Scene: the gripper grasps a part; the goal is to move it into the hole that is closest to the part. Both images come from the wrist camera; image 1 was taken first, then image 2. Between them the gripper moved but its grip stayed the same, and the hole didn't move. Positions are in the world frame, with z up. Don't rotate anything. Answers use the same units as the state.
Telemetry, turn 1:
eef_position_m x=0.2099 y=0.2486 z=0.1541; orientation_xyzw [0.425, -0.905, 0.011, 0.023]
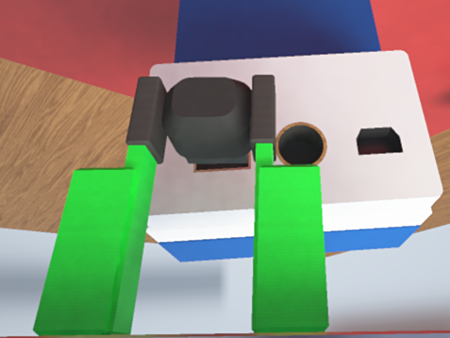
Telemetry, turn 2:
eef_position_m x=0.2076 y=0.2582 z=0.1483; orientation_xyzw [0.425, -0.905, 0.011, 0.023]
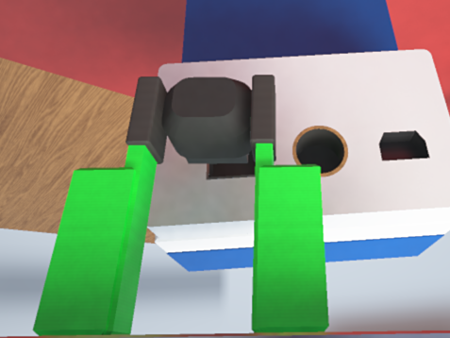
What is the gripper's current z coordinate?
0.1483
